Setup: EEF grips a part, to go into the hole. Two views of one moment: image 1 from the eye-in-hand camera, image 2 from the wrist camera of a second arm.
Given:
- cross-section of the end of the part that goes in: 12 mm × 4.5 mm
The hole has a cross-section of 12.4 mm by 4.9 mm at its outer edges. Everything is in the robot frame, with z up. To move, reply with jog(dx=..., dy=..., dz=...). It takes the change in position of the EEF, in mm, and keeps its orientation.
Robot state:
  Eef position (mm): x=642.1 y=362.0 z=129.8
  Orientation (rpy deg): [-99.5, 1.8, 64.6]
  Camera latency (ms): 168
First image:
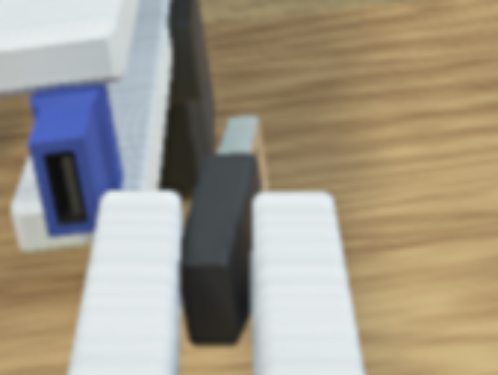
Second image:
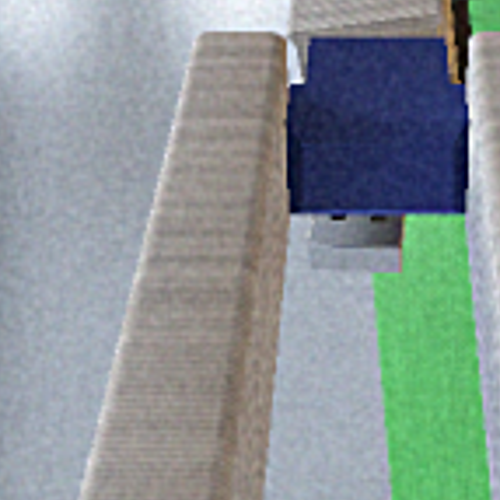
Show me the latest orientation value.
[-99.5, 1.8, 64.6]
